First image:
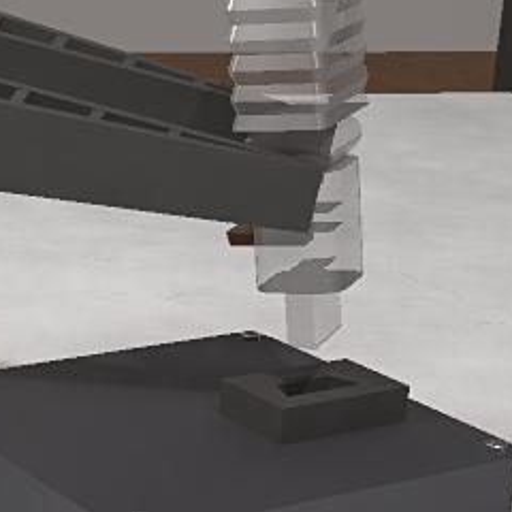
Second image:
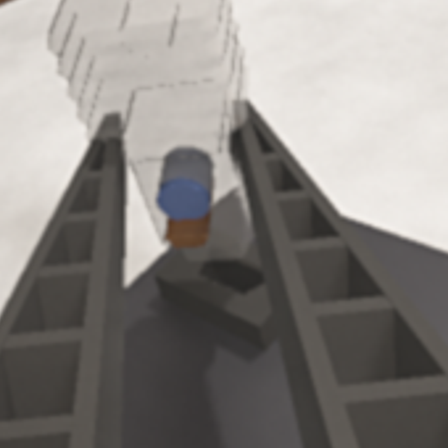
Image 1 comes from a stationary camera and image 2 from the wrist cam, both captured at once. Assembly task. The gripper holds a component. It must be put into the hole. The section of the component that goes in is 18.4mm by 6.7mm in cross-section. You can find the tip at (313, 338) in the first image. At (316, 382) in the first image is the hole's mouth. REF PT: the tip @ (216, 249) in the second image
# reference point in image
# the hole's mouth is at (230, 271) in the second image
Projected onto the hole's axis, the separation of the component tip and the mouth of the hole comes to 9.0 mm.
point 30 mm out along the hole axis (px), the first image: (329, 241)
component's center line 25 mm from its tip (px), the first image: (307, 219)
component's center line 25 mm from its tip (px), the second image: (192, 174)
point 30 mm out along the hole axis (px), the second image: (202, 172)
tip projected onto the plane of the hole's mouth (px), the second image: (224, 277)
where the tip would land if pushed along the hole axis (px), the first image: (309, 379)
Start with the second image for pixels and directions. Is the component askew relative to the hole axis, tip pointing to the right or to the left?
right
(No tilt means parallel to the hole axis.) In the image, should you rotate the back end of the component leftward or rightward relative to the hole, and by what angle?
Rightward, 2°
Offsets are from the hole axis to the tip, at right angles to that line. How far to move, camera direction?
1 mm away from the camera.
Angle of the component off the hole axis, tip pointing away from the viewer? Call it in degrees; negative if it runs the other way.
8
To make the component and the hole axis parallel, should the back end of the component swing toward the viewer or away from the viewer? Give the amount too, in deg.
8° away
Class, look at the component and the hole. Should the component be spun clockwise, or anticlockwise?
clockwise
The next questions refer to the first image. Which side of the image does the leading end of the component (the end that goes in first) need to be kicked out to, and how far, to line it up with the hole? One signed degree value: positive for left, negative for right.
8°
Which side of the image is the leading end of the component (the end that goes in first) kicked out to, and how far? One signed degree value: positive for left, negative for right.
-8°
